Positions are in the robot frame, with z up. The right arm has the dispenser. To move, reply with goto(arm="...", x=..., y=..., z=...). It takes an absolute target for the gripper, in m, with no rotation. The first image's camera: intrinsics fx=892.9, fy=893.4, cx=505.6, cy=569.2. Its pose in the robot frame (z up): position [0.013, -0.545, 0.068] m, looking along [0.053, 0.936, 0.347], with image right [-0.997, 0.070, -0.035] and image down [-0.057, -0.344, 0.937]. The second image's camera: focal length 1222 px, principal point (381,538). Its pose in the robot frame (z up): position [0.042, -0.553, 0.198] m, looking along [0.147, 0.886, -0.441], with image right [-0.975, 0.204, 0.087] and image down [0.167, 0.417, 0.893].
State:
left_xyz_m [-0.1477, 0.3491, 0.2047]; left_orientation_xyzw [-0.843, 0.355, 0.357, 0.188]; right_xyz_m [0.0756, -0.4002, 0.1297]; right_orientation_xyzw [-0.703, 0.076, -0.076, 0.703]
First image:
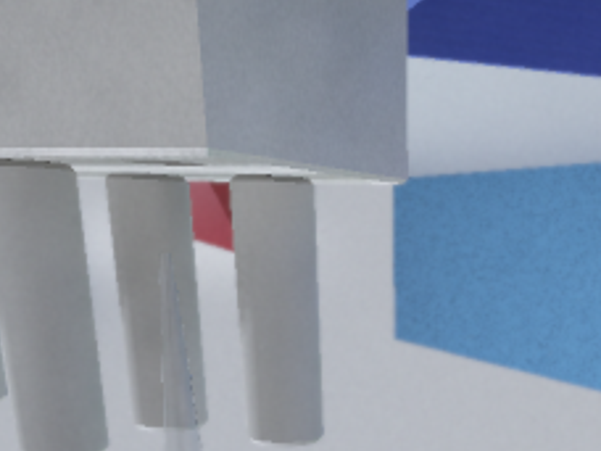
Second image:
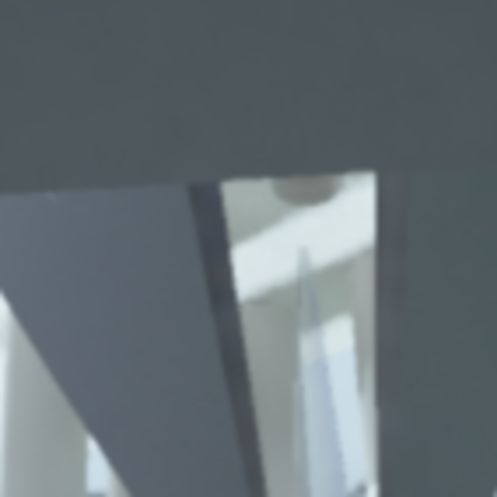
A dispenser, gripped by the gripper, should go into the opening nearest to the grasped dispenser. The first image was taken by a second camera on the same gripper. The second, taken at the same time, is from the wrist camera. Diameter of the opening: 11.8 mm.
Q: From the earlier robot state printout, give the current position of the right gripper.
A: [0.0756, -0.4002, 0.1297]
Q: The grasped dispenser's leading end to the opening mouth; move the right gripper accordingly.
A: goto(arm="right", x=0.0739, y=-0.4013, z=0.1172)
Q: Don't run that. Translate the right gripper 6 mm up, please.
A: goto(arm="right", x=0.0756, y=-0.4002, z=0.1357)
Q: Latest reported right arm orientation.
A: [-0.703, 0.076, -0.076, 0.703]
